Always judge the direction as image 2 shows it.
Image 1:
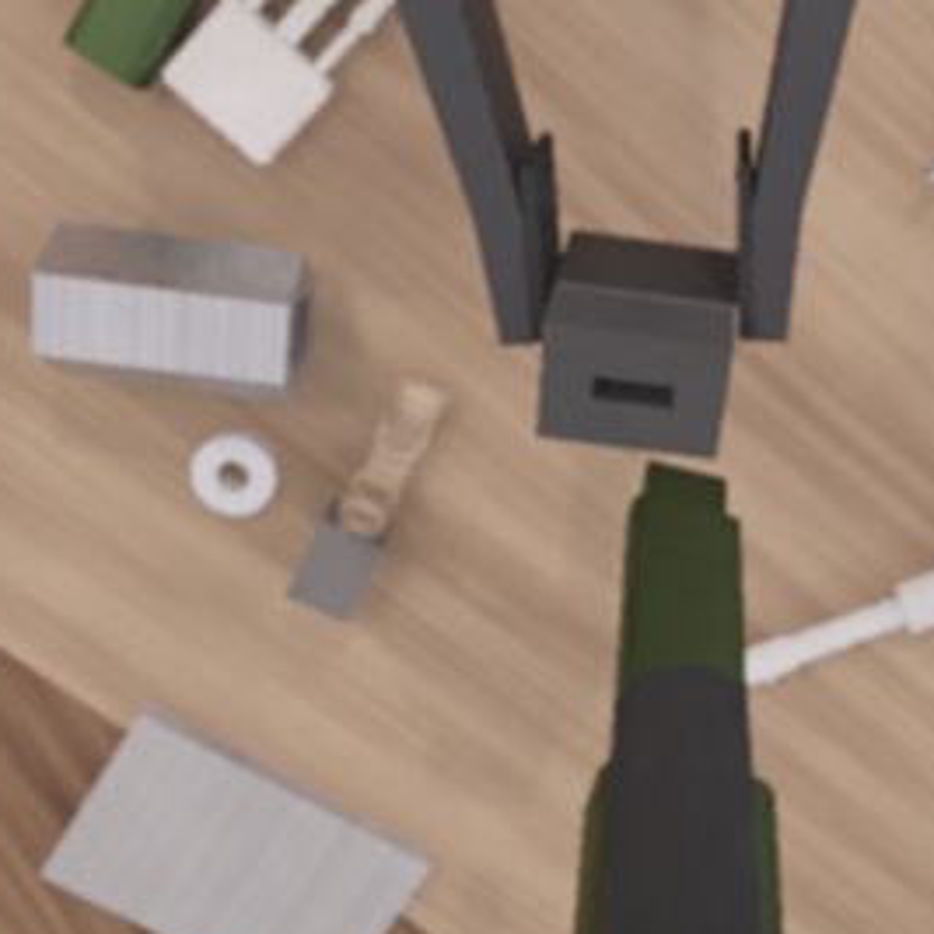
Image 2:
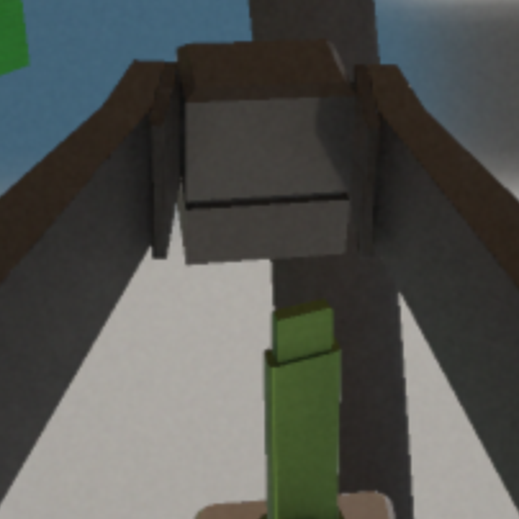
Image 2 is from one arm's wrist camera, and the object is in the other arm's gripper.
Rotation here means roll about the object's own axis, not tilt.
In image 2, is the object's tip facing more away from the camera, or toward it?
toward
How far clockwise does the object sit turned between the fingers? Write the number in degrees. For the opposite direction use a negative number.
-17
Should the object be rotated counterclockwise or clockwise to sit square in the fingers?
clockwise
